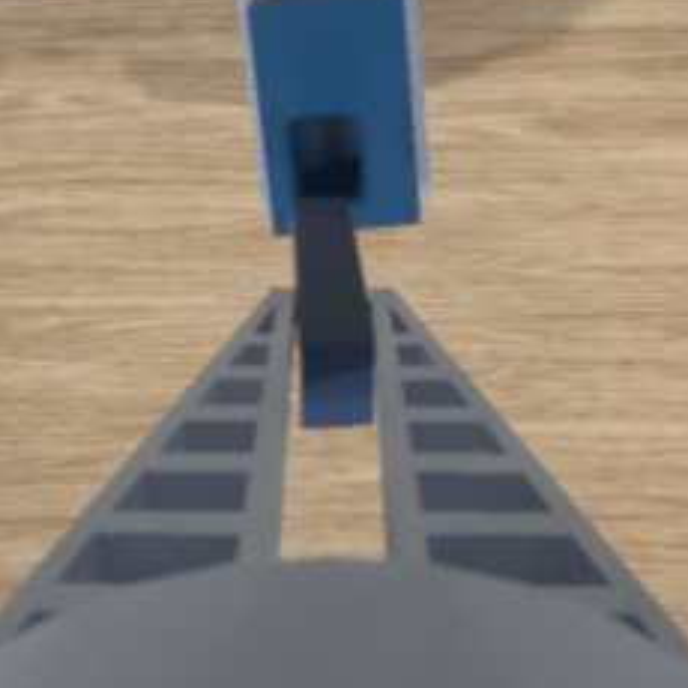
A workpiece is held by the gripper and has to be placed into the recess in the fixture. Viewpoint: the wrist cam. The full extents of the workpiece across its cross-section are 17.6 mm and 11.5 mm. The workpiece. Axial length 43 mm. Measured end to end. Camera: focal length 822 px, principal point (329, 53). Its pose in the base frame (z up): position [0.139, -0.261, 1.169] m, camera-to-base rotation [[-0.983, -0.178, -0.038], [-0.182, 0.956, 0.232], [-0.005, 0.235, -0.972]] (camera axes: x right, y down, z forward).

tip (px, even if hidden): (319, 234)
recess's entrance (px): (327, 163)
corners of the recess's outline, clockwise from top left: (288, 122), (357, 116), (365, 203), (298, 209)
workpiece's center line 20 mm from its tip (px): (327, 294)
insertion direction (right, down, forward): [0.01, -0.23, 0.97]
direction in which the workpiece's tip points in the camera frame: [-0.08, -0.34, 0.94]
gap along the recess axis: 37.4 mm
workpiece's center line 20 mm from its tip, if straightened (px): (318, 284)
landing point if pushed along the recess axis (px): (322, 166)

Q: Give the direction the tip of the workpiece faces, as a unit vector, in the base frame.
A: [0.10, -0.09, -0.99]

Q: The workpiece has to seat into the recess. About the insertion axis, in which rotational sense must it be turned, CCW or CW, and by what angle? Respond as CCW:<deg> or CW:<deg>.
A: CCW:6

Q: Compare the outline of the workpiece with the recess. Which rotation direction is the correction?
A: Counterclockwise

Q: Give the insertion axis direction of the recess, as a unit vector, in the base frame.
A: [0.00, 0.00, -1.00]

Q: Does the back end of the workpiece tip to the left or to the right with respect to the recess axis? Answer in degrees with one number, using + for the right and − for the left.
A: 5

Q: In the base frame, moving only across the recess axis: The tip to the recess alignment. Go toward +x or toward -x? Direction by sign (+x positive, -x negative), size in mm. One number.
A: -1.1

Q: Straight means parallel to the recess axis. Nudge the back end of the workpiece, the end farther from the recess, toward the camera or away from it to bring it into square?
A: Toward the camera

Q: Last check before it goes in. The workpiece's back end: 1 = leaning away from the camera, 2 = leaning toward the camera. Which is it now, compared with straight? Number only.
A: 1
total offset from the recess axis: 1.6 mm
